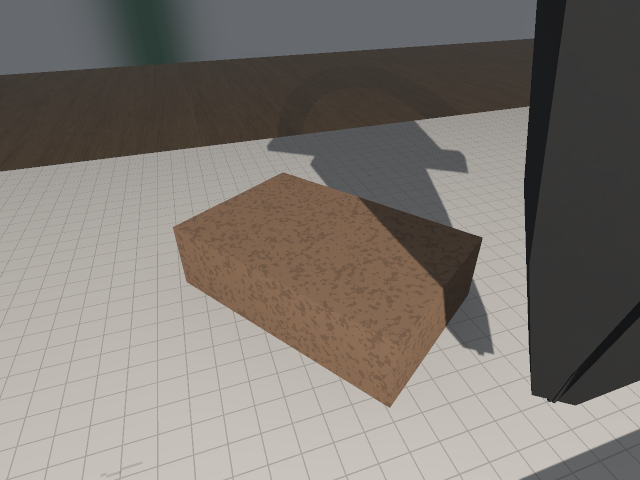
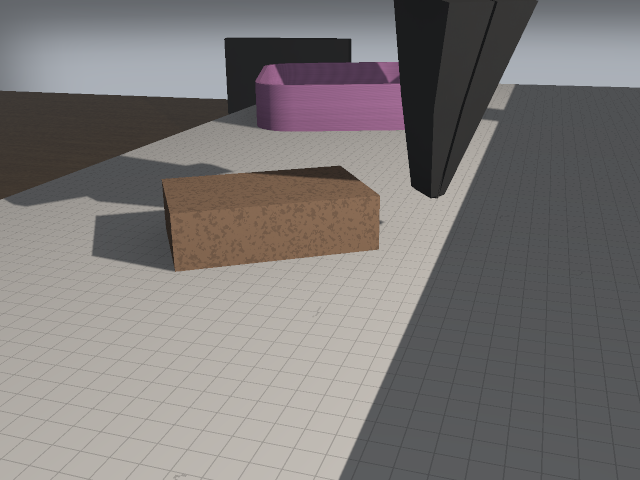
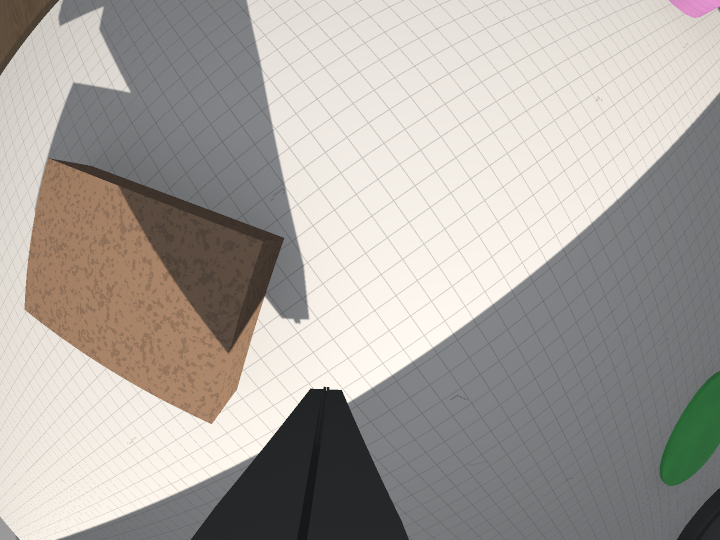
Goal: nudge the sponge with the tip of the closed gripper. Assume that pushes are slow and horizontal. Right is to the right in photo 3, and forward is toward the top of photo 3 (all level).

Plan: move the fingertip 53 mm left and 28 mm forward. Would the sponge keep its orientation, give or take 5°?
Yes.

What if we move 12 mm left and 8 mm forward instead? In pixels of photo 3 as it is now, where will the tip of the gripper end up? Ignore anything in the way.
[292, 381]

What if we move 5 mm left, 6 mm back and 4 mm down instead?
[314, 412]
